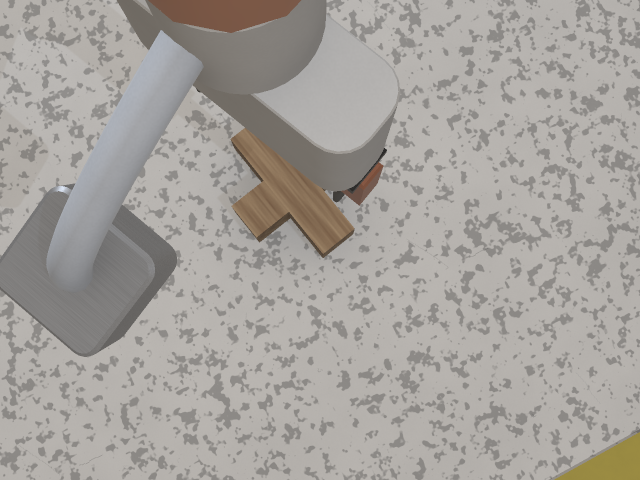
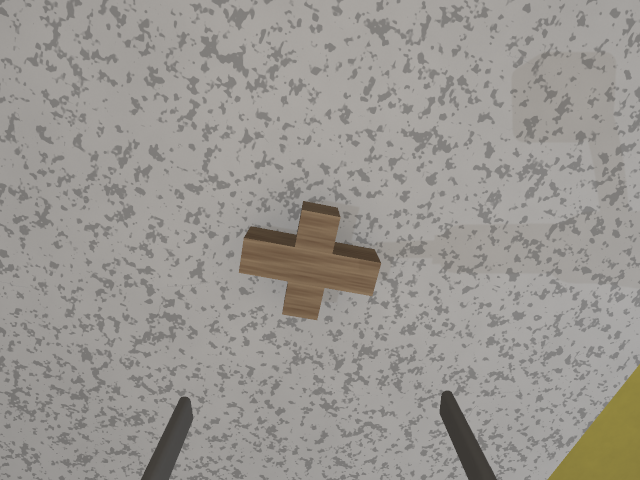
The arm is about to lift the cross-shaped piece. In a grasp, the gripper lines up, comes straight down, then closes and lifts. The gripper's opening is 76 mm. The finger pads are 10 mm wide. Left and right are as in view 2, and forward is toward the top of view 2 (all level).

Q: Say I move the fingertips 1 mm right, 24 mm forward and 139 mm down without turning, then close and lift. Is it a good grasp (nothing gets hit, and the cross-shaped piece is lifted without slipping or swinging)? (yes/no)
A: yes

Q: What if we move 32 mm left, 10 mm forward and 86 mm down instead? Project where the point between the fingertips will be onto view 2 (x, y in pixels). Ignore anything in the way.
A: (253, 267)

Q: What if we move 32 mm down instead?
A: (315, 344)
